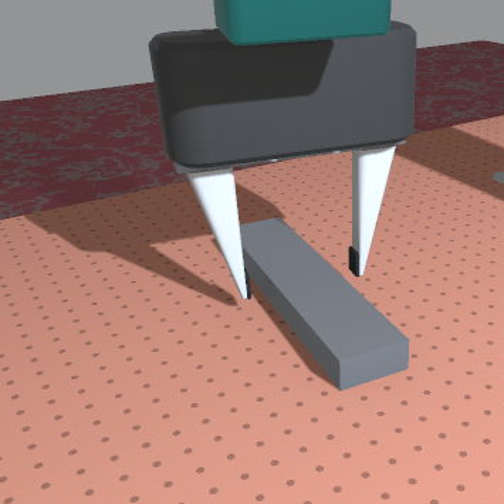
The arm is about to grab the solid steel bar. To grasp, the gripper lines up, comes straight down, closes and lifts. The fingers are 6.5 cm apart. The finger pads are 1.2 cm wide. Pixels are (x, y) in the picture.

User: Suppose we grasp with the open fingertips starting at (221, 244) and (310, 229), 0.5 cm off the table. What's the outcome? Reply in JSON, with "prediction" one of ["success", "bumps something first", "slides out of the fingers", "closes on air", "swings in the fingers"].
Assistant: {"prediction": "swings in the fingers"}
